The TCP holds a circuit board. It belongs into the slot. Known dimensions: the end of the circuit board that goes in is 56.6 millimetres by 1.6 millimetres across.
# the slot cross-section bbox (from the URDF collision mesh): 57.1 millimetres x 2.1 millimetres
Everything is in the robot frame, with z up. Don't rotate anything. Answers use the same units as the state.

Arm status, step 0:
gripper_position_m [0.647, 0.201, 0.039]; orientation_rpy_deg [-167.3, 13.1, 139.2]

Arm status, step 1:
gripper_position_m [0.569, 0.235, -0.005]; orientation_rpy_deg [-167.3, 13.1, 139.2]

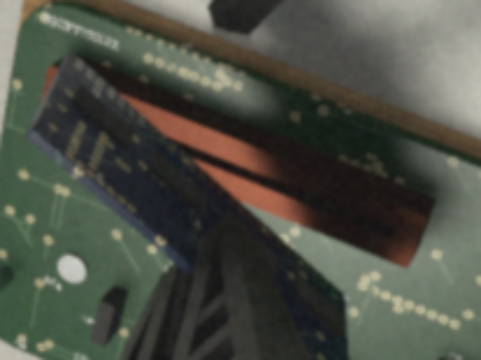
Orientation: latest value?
[-167.3, 13.1, 139.2]
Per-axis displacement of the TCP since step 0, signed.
[-0.078, 0.034, -0.044]
